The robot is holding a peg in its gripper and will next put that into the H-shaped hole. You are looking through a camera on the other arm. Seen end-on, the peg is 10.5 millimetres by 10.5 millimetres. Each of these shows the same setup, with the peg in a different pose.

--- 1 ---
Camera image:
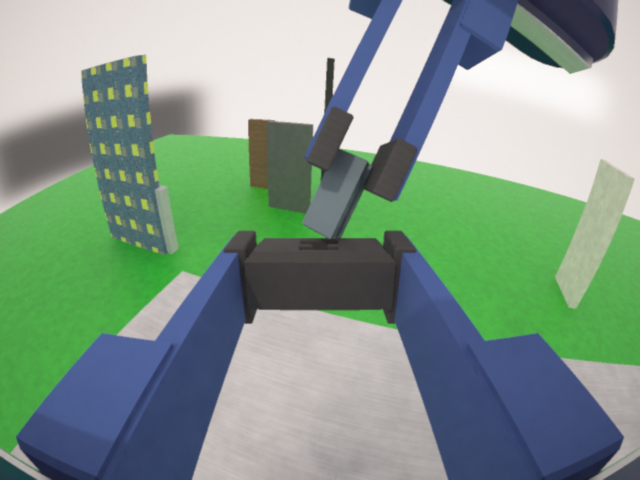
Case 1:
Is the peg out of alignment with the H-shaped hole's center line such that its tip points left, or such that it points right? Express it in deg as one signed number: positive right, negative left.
-24.7

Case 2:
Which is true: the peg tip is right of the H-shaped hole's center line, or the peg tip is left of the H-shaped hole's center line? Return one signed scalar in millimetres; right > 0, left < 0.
1

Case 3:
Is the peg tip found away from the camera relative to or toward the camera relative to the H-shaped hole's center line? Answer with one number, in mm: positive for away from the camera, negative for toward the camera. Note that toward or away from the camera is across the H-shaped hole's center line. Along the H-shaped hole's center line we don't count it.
5

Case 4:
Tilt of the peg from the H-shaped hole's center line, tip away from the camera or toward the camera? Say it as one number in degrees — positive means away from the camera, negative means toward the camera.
-1.1

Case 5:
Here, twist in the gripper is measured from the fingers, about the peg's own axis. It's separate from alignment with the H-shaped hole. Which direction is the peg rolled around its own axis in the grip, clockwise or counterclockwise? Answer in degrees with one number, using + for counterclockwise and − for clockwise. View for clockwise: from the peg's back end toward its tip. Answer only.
-23.8

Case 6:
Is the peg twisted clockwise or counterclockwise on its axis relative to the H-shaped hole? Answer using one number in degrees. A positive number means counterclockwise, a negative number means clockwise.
-23.8
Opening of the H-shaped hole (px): [319, 244]
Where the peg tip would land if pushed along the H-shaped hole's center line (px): [321, 240]

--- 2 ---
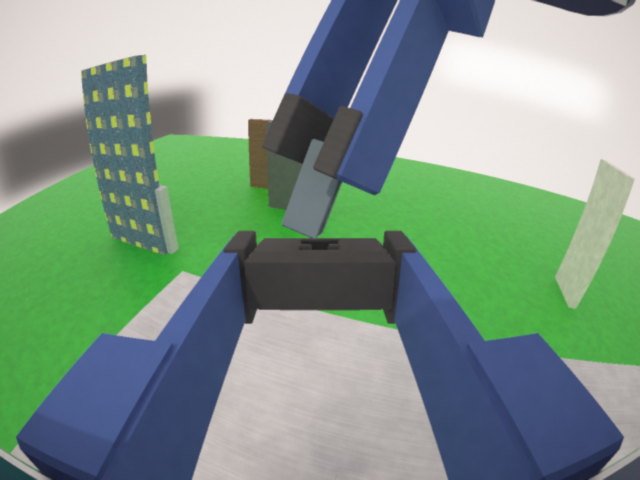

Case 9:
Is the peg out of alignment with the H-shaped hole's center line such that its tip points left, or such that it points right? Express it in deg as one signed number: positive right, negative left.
-20.4

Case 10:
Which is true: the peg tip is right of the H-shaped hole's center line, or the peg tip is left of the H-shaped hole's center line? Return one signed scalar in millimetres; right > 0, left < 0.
-5

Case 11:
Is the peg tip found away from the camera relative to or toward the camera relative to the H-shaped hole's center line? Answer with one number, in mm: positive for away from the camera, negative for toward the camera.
-2

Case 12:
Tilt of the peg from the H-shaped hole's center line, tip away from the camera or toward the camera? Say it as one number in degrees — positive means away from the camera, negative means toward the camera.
1.6

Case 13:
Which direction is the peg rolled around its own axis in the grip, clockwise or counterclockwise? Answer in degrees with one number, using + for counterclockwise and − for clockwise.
24.2

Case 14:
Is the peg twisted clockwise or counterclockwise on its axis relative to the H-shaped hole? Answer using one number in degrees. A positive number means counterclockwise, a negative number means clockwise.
-12.8
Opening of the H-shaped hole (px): [319, 244]
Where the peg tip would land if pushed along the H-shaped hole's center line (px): [302, 246]

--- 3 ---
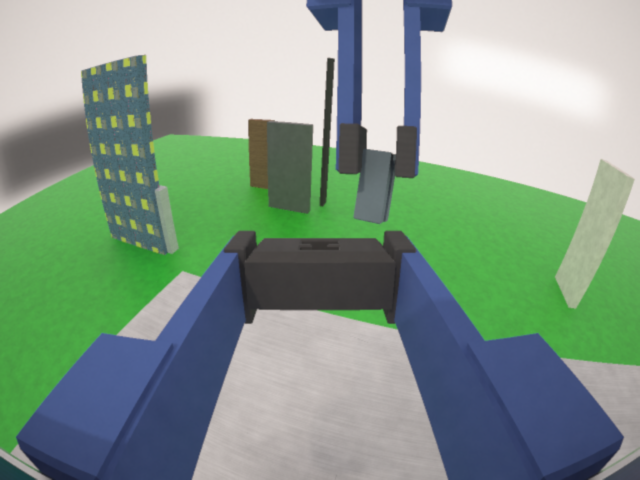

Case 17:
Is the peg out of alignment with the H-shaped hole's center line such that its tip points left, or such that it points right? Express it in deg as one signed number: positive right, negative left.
-7.5

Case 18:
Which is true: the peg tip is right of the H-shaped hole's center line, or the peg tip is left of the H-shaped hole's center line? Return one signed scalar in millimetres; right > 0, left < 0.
17

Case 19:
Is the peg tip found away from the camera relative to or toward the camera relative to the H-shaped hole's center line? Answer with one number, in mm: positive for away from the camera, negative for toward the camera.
25

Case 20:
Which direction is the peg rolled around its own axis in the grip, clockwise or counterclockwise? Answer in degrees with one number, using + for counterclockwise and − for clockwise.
-12.9

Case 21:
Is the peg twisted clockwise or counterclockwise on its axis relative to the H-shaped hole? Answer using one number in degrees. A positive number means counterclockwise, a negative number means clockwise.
-27.5
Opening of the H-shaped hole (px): [319, 244]
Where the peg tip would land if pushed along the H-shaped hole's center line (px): [370, 229]

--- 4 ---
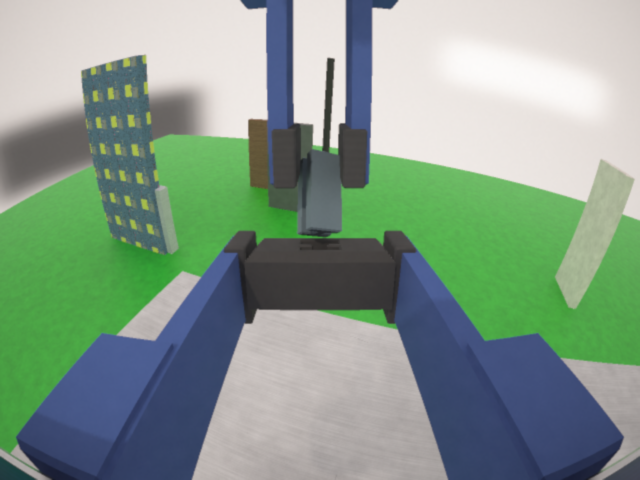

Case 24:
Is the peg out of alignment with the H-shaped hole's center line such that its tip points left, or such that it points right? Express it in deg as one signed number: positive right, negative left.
-0.1

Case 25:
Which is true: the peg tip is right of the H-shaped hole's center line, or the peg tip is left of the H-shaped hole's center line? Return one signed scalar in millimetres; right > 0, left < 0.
0

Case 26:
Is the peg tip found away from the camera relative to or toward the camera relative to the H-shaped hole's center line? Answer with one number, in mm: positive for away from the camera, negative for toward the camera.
3

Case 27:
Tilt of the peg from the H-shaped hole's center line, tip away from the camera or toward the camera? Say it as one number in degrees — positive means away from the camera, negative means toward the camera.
-24.2

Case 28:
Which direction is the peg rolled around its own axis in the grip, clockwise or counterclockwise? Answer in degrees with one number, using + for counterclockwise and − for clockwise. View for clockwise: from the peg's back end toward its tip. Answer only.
26.2

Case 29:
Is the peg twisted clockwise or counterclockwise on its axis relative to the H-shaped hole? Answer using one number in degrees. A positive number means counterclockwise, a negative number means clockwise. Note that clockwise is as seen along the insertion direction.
26.2
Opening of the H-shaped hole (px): [319, 244]
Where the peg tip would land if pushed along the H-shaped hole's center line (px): [319, 242]

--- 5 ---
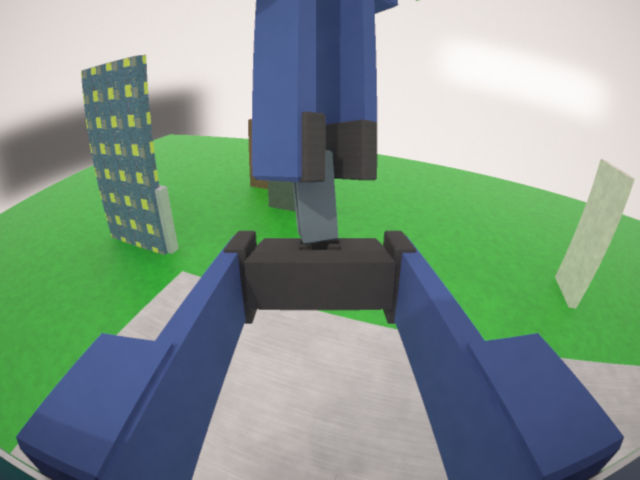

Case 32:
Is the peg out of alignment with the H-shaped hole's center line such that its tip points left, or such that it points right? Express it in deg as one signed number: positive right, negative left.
4.9

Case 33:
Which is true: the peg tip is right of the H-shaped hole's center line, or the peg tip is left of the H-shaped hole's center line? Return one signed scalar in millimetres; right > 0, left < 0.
-1

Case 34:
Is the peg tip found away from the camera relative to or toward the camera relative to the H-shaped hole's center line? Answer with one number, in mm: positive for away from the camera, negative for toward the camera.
2

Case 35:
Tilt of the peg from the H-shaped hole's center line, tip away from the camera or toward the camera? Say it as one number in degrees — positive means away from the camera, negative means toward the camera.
5.3

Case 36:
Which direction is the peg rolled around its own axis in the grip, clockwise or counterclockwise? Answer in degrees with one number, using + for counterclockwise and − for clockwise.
-26.5

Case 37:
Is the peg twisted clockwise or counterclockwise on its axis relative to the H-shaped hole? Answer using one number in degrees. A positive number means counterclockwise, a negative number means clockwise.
12.7
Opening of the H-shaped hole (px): [319, 244]
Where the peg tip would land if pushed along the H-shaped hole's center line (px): [317, 243]

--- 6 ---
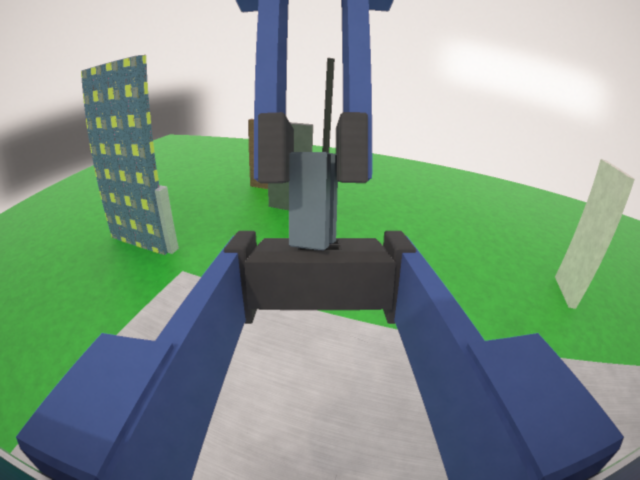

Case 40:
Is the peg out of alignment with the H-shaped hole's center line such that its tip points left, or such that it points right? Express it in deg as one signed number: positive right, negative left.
-1.2

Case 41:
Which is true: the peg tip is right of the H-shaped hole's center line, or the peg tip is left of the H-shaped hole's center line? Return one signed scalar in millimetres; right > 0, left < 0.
-2

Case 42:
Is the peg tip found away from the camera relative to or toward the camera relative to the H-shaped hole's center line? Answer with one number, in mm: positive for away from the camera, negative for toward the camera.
-5

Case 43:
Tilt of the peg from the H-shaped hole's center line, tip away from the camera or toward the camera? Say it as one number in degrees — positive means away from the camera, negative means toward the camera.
0.0

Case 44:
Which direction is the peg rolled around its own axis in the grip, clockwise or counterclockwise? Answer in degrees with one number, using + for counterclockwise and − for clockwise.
-19.9

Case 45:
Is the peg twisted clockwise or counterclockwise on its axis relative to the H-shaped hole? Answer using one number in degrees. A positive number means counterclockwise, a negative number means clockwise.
-19.9
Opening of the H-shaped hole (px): [319, 244]
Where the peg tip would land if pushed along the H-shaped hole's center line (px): [313, 248]

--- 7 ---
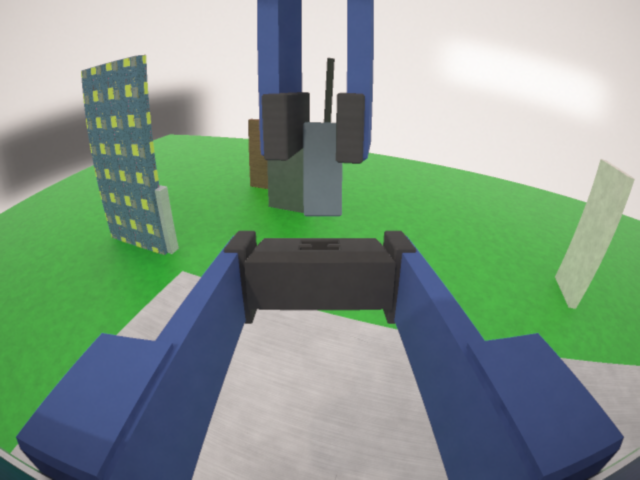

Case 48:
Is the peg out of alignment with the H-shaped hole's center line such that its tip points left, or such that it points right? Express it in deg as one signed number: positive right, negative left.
-0.2

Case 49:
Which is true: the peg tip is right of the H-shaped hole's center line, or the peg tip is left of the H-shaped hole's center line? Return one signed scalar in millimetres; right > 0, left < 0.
1

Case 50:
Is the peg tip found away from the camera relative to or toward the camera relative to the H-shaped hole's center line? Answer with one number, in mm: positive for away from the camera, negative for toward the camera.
-2

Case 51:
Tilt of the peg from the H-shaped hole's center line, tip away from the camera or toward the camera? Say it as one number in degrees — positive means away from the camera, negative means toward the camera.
-0.3

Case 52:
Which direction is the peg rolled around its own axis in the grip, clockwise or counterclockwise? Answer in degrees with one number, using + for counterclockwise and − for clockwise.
11.2

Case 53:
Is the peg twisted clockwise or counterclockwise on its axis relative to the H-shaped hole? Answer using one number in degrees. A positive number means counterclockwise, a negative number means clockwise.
0.5
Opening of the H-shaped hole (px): [319, 244]
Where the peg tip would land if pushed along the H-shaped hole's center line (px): [322, 245]

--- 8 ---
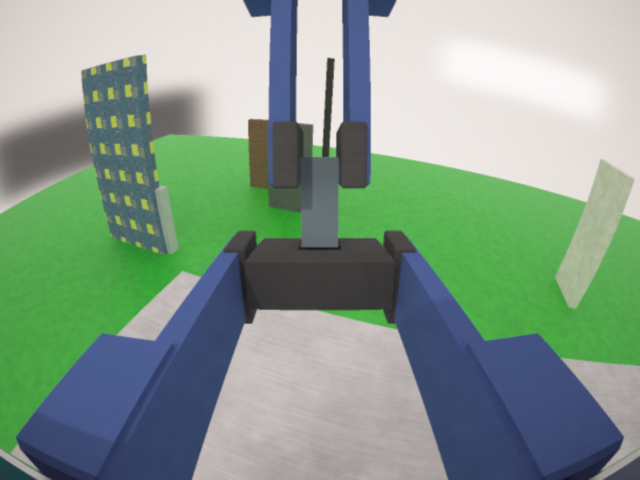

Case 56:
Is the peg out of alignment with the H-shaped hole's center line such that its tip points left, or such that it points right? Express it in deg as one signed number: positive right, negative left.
0.0

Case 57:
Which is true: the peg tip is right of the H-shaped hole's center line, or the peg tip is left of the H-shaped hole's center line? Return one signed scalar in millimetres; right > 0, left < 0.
0

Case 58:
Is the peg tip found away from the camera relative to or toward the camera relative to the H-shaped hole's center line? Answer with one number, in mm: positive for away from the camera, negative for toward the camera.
0

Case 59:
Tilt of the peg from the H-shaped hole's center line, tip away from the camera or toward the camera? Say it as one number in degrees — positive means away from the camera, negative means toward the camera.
0.0

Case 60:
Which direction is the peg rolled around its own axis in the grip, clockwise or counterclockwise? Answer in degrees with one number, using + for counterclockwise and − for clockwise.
0.0

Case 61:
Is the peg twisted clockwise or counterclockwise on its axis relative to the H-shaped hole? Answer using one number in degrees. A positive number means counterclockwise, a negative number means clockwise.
0.0
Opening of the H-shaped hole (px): [319, 244]
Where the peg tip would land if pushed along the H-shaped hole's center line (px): [319, 244]
